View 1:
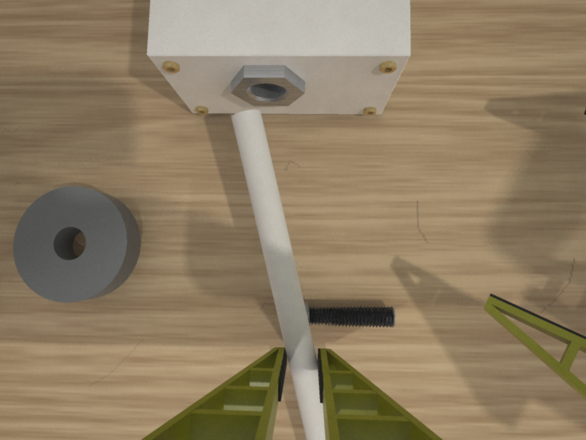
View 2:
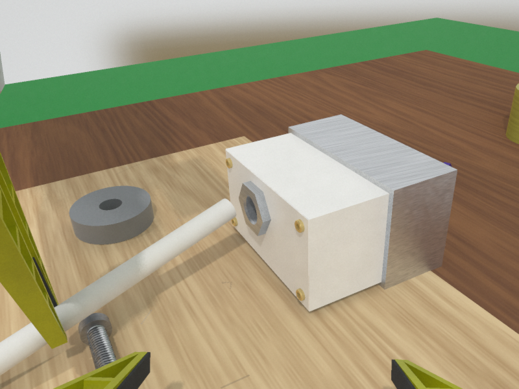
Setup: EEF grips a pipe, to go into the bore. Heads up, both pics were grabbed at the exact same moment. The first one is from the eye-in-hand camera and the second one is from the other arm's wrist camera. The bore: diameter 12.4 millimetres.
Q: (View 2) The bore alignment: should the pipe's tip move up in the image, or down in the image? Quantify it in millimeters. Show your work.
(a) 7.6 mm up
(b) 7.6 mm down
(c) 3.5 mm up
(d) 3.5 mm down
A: Tip at [229, 207], bore at [250, 209]
Gap along the axis ≈ 7.3 mm
Pushed straight in, it lands at [243, 203]
Its miss has a component of 7.6 px up in the image
Scale that way ≈ 2.16 px/mm
Offset = 7.6 / 2.16 = 3.5 mm
Answer: d
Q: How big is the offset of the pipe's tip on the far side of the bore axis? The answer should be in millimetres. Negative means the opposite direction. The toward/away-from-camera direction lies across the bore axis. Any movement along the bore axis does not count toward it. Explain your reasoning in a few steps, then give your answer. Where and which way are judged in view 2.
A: View 2: tip at [229, 207], bore at [250, 209]
View 1: tip at [246, 114], bore at [267, 93]
Let g be the gap along the axis, d the offset away from view 2's camera, and s the offset downward in view 2
s ≈ -3.5 mm
In view 2 it looks 9.0 mm out along the axis: 0.94 g + 0.35 d = 9.0
In view 1 it looks -7.1 mm across the axis (right is positive): -0.77 d + 0.63 s = -7.1
Solving: g = 7.2 mm, d = 6.4 mm
Answer: 6.4
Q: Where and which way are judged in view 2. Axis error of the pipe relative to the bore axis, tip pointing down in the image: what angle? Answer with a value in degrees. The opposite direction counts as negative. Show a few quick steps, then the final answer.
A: Tip at [229, 207]
50 mm back along its center line: [137, 268]
If it were straight, that would be at [121, 239]
The difference has a component of 32.0 px down in the image
At about 2.38 px/mm, that's 32.0 / 2.38 = 13.4 mm
Its rear end leans asin(13.4 / 50) = 16° that way, so its tip points up in the image
Answer: -16
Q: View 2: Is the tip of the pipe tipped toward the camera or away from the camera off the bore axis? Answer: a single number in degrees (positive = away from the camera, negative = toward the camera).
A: 6
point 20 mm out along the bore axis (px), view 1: [266, 150]
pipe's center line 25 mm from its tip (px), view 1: [262, 186]
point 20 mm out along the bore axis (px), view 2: [209, 221]
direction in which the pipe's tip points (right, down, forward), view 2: [0.74, -0.49, 0.46]
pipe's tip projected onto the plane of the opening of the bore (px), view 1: [246, 93]
